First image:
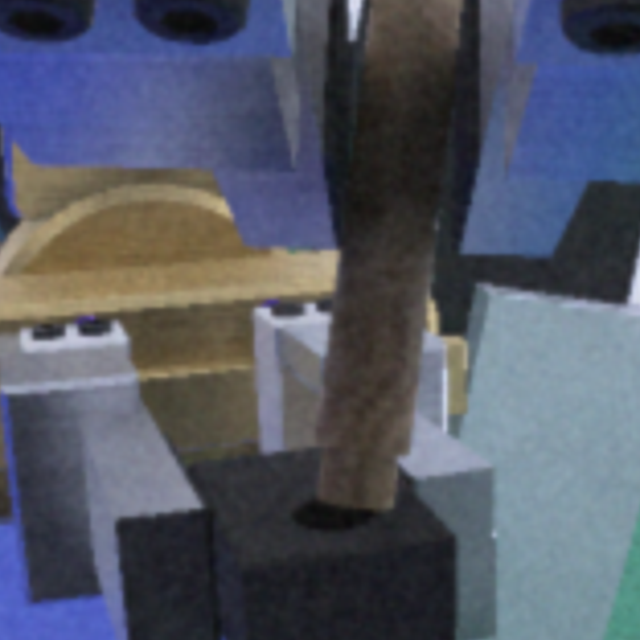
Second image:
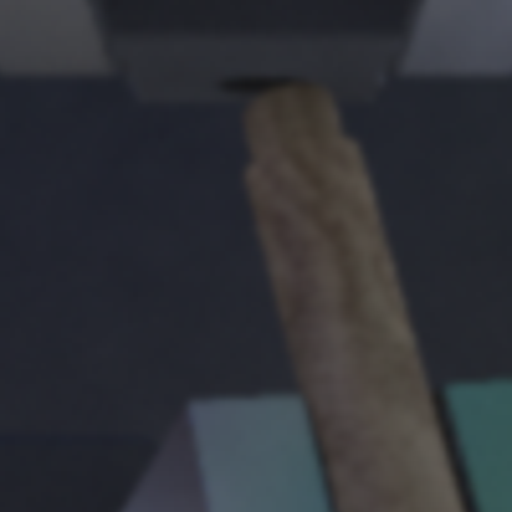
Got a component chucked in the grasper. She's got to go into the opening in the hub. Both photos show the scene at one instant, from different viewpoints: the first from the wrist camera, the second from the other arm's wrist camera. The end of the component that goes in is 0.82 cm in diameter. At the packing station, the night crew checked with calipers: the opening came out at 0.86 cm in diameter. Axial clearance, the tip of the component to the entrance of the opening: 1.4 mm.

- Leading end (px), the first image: [354, 504]
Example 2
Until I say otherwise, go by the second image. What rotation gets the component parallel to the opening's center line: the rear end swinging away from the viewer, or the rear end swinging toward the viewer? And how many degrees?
Away, 15°
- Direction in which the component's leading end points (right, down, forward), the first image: [-0.13, 0.98, -0.13]
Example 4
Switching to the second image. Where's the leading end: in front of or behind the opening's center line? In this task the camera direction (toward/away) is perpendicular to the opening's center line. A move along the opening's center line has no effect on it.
Behind
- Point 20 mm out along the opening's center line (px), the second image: [265, 308]
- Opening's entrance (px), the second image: [265, 85]
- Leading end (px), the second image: [286, 104]
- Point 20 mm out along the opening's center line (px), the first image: [329, 337]
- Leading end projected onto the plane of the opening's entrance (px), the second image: [286, 88]
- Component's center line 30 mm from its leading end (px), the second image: [371, 418]
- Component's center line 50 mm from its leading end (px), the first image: [411, 51]
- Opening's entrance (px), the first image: [333, 512]
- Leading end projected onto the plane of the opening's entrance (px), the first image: [355, 516]
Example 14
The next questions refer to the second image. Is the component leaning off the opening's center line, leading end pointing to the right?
No
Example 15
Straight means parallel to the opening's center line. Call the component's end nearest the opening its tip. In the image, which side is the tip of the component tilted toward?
Left
